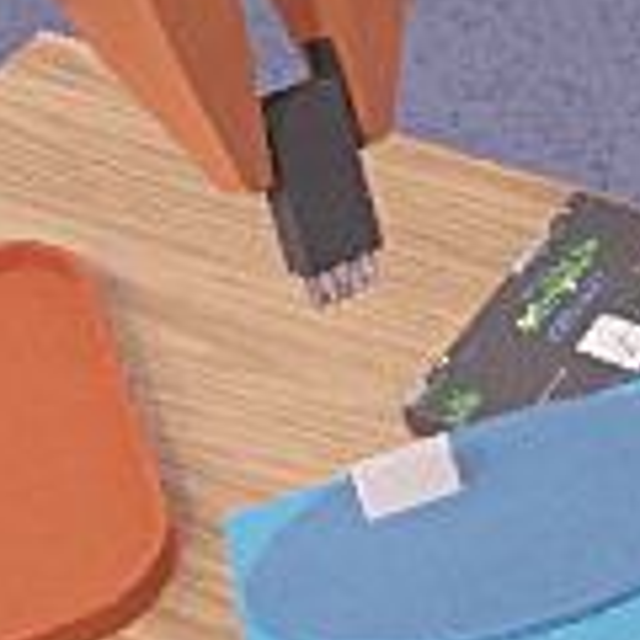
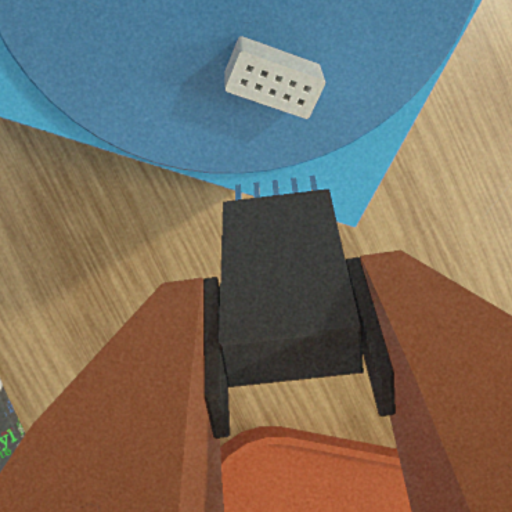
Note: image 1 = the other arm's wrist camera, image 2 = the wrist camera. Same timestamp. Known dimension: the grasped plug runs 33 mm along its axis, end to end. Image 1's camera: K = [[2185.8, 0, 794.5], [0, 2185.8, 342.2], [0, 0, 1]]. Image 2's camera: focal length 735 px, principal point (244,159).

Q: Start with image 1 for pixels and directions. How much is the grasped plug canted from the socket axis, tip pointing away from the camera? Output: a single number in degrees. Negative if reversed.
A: 1
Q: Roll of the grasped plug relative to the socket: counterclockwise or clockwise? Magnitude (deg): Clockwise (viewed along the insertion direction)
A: 29° counterclockwise
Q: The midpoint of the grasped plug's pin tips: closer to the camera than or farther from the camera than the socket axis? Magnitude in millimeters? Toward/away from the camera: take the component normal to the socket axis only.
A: 4.8 mm farther
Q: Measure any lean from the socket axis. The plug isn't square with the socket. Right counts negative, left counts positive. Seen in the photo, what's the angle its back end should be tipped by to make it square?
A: 2°
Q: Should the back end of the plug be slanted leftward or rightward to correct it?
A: It should be slanted leftward.
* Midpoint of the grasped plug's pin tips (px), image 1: (347,298)
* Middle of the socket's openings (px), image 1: (399,456)
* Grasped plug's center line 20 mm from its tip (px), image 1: (312,172)
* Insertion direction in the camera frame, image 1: [0.23, 0.92, 0.33]
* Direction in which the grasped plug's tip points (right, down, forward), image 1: [0.19, 0.92, 0.33]
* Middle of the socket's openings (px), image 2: (275,86)
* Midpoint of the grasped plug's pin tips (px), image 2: (276,190)
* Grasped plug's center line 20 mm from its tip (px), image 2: (284,280)
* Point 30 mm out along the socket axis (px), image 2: (292,180)
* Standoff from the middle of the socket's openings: 25.1 mm
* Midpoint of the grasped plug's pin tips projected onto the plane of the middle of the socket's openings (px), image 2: (264,110)
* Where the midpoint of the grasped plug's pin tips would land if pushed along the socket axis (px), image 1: (395,447)
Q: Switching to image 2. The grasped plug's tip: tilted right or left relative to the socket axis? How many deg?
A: 1° right
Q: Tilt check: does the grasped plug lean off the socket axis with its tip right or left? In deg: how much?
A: 1° right
